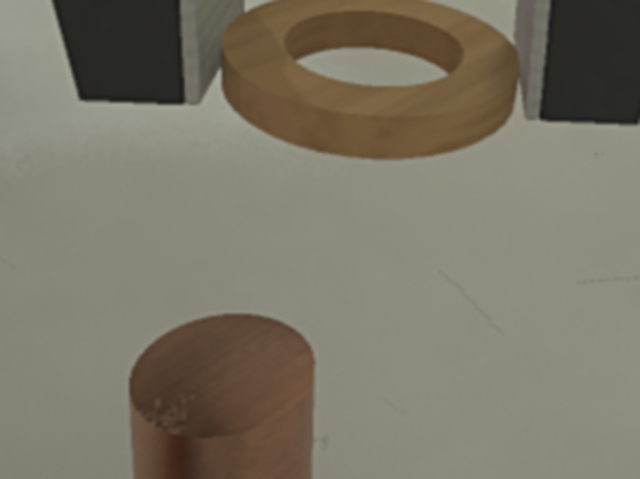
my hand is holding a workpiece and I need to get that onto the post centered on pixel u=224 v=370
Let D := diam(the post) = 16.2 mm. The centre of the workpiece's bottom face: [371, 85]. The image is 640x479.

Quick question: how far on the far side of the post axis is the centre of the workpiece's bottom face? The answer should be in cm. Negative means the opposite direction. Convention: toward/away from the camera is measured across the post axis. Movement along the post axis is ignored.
1.35
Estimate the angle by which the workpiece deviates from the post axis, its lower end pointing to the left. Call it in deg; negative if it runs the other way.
2
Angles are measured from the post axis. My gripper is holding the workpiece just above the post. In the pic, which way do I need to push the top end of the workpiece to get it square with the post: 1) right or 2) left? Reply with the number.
2
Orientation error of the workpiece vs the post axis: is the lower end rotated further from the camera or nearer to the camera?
further
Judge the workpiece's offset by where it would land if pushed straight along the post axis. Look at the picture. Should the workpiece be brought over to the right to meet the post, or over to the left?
left
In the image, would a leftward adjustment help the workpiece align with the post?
Yes
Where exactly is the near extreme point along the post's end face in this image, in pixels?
[215, 437]
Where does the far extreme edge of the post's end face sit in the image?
[231, 313]
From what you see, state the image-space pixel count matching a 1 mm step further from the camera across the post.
7.7
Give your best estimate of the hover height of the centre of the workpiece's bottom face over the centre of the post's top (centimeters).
2.22 cm
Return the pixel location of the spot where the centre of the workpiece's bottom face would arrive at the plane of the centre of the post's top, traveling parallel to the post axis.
[363, 275]
